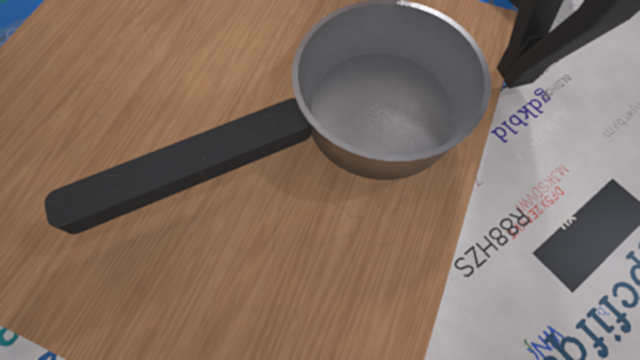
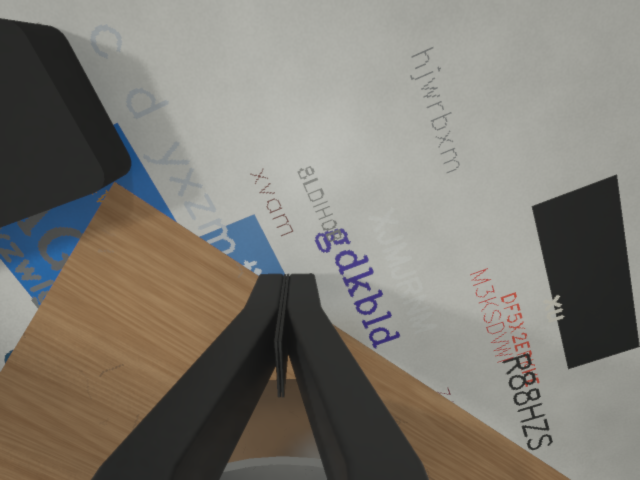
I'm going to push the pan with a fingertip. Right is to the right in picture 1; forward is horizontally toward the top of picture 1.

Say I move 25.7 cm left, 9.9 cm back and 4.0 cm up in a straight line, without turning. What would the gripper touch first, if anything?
The pan
